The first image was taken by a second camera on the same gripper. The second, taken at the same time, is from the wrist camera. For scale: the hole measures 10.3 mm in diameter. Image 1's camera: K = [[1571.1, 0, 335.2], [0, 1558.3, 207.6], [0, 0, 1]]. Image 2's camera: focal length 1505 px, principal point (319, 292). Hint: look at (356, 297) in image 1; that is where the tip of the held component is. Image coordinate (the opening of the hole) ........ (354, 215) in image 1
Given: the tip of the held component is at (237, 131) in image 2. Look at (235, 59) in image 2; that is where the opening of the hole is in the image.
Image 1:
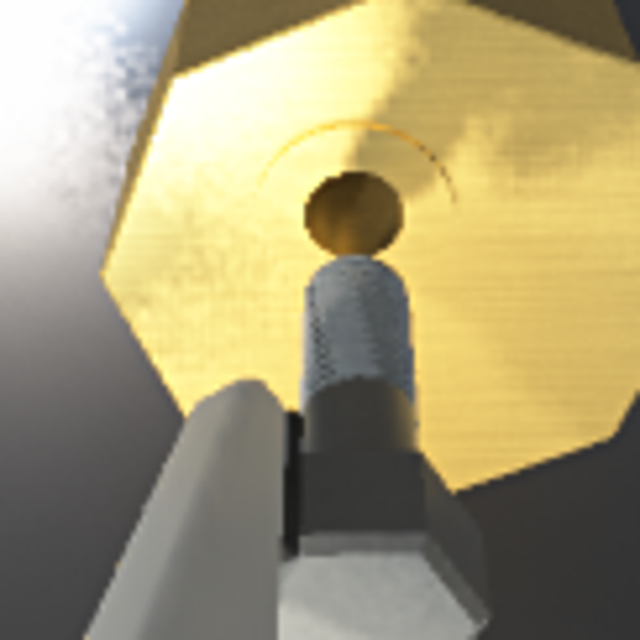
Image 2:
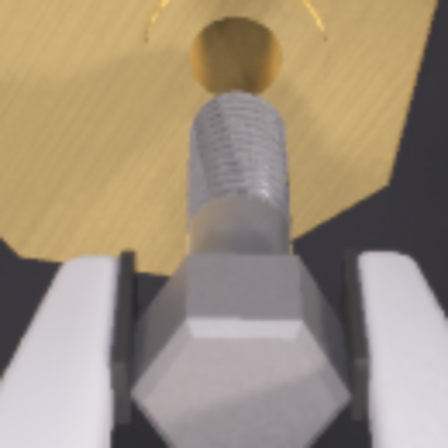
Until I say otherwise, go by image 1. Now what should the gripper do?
It's lined up and straight, so guide it straight in.
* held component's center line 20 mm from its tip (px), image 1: (358, 429)
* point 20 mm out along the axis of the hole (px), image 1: (357, 323)
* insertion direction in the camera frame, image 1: [0.00, -0.49, 0.87]
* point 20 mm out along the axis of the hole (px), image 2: (237, 154)
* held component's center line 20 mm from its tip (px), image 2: (239, 243)
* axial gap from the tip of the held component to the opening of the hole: 15.6 mm
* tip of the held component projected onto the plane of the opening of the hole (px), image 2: (236, 59)
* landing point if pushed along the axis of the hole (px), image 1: (353, 215)
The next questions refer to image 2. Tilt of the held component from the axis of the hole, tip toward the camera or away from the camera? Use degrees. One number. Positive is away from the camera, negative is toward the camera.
0.3
